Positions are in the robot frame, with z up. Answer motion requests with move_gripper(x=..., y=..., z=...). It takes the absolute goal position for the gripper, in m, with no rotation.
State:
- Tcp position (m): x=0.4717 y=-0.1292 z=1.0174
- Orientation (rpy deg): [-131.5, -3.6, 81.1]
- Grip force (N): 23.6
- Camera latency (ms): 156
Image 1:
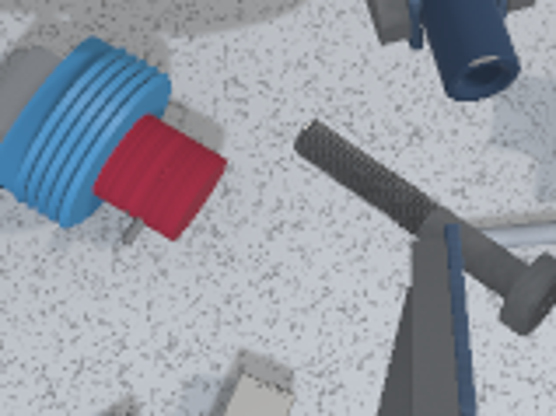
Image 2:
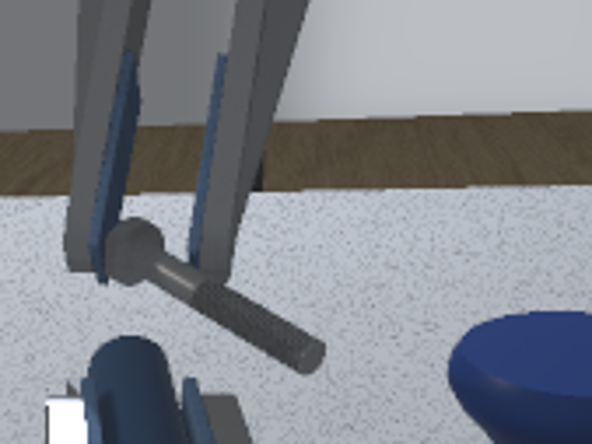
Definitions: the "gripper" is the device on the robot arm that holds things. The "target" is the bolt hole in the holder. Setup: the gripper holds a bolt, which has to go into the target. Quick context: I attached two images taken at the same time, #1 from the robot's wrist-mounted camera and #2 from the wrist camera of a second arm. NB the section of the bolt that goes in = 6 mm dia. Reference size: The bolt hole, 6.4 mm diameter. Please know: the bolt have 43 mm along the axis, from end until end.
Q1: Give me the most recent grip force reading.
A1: 23.6 N
